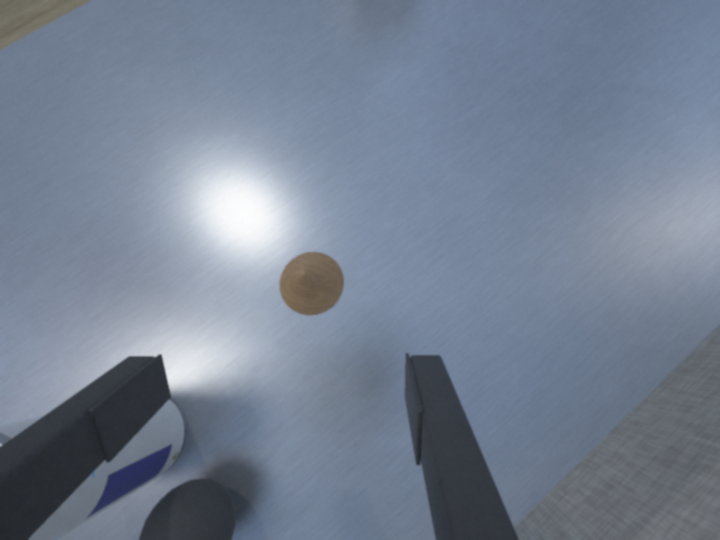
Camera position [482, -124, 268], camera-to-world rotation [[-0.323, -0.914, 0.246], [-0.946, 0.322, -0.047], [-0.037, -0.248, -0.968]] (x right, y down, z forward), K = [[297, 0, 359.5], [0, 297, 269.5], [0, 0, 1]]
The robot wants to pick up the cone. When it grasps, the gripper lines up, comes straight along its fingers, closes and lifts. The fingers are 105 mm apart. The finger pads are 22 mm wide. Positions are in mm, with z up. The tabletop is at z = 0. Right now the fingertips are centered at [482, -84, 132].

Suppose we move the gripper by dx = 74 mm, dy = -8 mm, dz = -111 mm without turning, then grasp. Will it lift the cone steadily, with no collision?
No

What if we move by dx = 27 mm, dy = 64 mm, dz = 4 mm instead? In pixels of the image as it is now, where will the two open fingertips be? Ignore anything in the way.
[10, 364] and [243, 363]

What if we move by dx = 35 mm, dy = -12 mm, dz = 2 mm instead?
[177, 292] and [402, 289]

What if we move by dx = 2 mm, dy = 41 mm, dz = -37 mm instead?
[140, 389] and [326, 389]

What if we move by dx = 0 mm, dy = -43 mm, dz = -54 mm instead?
[292, 344] and [461, 343]
